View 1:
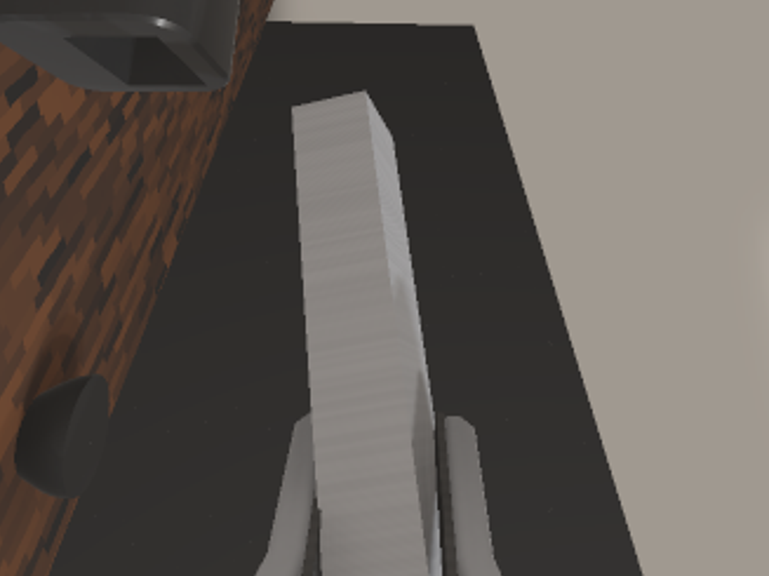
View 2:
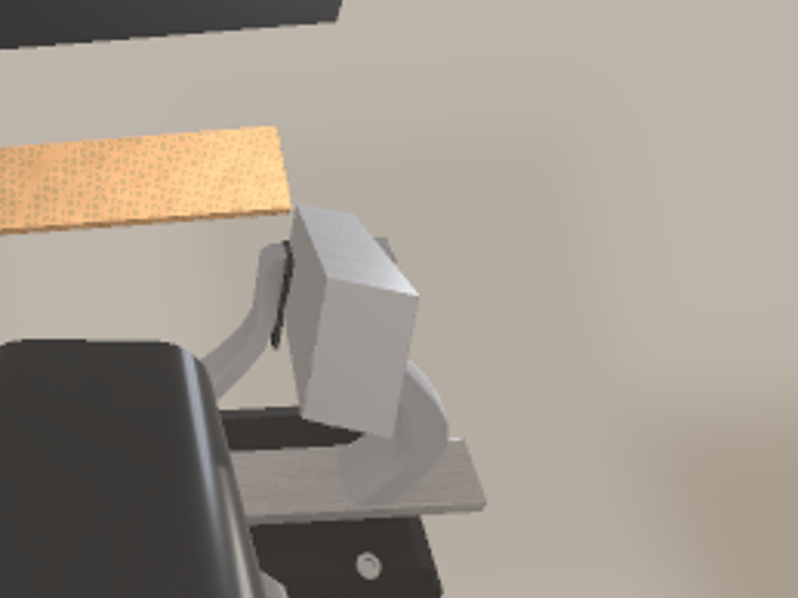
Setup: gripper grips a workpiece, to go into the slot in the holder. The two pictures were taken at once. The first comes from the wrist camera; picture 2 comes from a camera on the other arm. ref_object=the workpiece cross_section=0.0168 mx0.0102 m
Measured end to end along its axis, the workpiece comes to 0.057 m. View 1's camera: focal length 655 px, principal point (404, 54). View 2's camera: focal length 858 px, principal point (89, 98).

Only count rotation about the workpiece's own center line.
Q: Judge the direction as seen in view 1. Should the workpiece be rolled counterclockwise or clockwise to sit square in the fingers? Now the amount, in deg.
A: 13° clockwise
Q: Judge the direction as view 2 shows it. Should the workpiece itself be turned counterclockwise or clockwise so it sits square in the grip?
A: Counterclockwise
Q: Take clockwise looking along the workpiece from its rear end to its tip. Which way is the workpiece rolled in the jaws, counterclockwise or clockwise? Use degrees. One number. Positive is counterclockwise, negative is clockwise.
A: 13
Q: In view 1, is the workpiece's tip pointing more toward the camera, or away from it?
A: Away
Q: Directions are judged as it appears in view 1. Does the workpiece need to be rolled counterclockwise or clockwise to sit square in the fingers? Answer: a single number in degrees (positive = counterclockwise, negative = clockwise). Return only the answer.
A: -13
